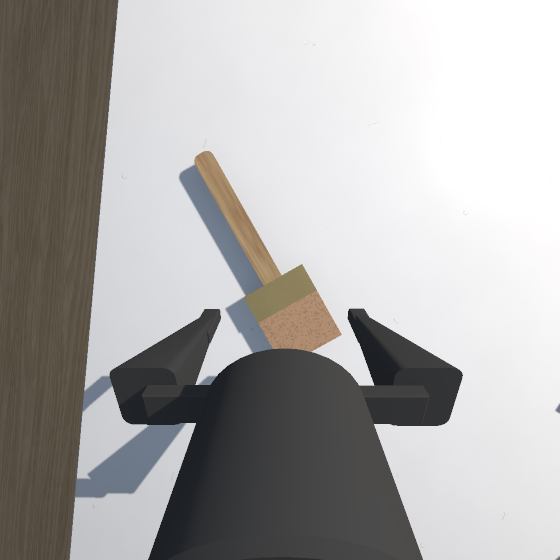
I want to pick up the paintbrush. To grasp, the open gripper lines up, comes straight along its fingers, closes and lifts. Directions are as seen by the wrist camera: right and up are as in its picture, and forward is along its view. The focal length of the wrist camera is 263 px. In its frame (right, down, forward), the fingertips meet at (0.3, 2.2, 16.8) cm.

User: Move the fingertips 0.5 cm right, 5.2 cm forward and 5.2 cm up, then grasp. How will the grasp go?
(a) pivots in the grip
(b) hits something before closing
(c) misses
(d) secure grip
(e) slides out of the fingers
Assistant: c
